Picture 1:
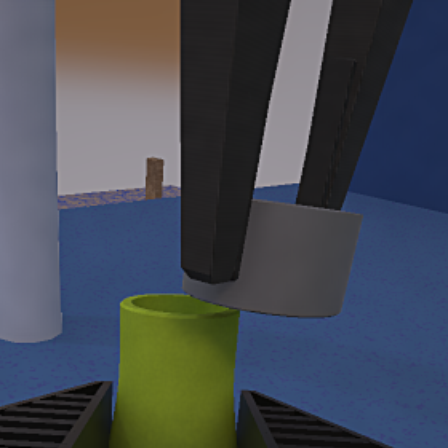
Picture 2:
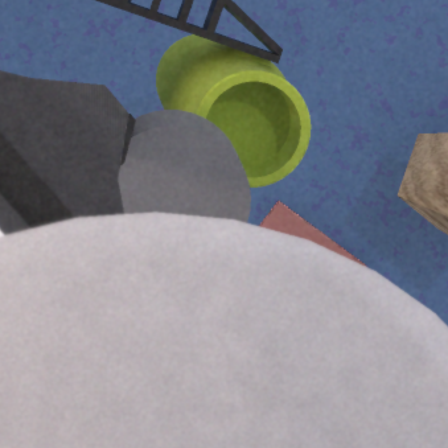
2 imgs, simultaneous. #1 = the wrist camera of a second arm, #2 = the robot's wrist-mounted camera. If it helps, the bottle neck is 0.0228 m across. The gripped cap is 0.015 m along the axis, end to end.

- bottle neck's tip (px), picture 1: [180, 303]
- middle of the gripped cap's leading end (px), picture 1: [260, 299]
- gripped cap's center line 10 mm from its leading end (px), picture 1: [271, 236]
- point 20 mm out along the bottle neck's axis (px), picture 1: [186, 188]
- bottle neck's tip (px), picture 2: [253, 129]
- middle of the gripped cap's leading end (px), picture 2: [169, 180]
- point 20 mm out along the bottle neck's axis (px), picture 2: [270, 146]
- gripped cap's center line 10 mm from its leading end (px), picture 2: [172, 194]
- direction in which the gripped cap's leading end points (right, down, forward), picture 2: [-0.09, -0.22, 0.97]
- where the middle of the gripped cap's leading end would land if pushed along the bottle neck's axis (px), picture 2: [168, 176]
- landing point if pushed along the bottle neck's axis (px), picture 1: [258, 321]
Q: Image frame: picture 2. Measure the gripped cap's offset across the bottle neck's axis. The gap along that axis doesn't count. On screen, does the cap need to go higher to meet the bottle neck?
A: Yes
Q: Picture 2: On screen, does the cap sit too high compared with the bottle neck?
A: No
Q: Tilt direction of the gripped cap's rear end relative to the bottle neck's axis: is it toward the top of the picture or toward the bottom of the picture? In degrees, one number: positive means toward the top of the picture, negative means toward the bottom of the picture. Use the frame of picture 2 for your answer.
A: -4
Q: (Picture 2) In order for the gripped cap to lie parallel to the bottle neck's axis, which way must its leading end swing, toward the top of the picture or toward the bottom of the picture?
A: down
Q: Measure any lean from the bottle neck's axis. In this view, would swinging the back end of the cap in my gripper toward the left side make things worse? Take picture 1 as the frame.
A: No
